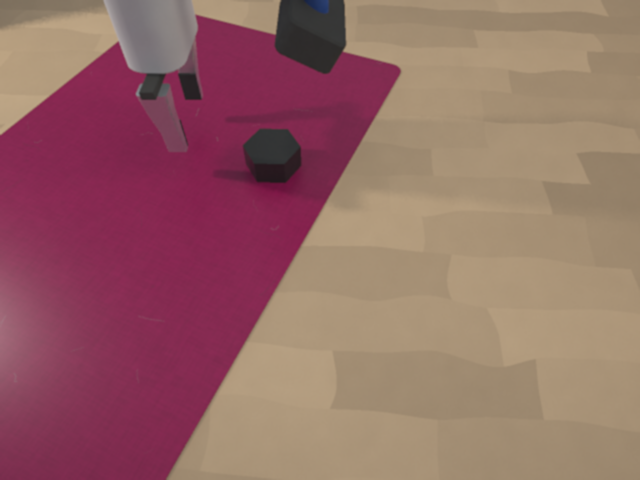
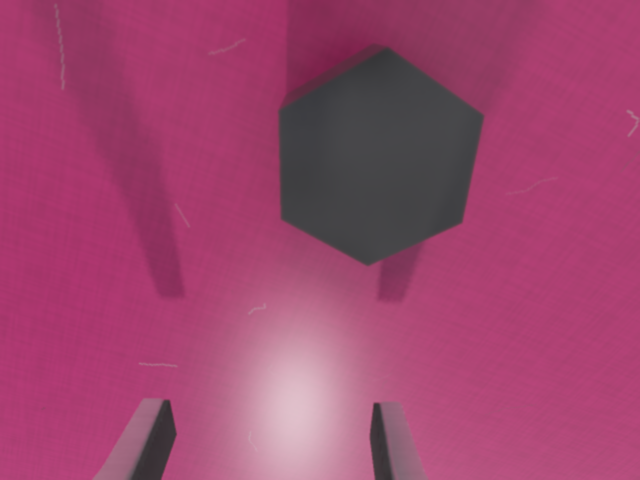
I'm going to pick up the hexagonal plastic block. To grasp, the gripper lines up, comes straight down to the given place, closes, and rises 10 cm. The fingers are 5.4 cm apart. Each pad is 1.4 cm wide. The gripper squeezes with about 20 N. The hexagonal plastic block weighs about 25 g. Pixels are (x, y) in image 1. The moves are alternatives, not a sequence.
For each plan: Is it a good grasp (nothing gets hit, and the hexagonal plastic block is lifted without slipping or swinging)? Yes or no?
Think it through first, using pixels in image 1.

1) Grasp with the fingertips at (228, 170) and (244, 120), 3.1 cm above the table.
Way in: clear.
Between the pads: nothing. They close 1.0 cm short of it.
Answer: No

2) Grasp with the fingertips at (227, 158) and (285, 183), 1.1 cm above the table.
Way in: clear.
The fingers overlap it by 0.9 cm from their tips.
They only catch its edge, so the first finger pushes it aside.
Answer: No
